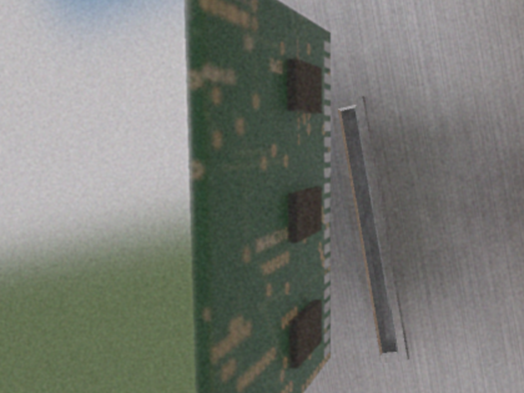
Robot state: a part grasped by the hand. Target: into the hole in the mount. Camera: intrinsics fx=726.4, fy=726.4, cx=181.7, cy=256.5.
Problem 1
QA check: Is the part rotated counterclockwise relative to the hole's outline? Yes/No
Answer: No
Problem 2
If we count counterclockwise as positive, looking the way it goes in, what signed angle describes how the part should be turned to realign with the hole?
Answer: 11°
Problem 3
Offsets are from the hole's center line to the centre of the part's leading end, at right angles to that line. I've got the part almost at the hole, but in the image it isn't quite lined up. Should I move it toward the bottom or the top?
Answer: bottom
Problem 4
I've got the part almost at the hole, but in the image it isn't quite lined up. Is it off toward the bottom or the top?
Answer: top
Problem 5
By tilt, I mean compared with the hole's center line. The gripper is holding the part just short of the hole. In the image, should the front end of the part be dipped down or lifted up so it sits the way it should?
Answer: down
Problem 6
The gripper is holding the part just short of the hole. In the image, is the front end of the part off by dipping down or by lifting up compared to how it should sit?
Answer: up
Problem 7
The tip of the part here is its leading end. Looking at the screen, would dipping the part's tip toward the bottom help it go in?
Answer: Yes
